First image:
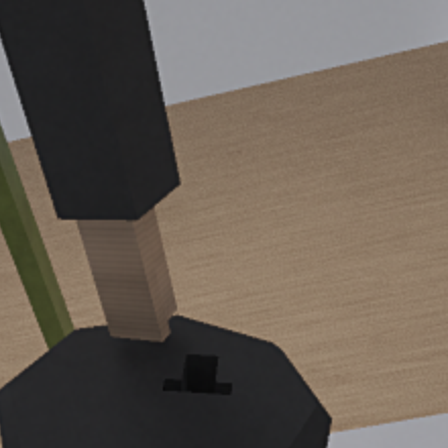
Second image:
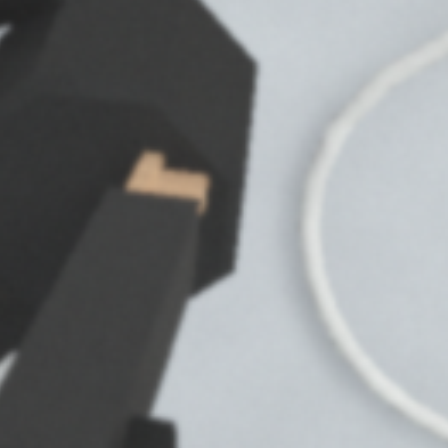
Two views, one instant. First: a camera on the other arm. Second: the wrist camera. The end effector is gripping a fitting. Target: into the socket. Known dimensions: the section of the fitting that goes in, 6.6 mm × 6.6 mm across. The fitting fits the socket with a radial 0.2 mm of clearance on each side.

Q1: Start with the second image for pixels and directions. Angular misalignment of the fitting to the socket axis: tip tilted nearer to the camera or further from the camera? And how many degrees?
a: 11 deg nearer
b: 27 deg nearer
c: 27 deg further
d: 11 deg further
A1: d
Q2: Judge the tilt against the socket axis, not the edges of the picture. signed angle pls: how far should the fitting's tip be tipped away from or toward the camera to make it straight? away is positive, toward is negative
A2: -11°
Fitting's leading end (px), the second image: [174, 185]
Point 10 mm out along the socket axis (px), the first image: [202, 286]
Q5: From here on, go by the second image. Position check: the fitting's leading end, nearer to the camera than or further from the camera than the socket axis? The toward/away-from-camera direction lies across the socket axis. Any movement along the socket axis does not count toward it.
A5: Nearer
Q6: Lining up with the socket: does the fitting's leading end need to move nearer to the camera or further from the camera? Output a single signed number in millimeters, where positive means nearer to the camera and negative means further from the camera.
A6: -8.2
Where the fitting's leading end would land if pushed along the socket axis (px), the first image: [151, 337]
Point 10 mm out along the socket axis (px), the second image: [126, 290]
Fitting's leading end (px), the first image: [151, 324]
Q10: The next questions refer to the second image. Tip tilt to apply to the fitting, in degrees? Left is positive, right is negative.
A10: +5°
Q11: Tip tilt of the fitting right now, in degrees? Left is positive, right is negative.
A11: -5°
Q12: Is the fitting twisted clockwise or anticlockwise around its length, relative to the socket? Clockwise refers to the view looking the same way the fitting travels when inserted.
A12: Clockwise
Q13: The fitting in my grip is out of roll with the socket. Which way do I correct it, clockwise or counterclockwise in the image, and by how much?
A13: Counterclockwise, by 22°.
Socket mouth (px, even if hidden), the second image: [138, 234]
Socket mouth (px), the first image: [199, 373]
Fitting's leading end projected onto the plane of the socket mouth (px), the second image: [176, 176]
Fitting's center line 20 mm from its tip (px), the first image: [103, 137]
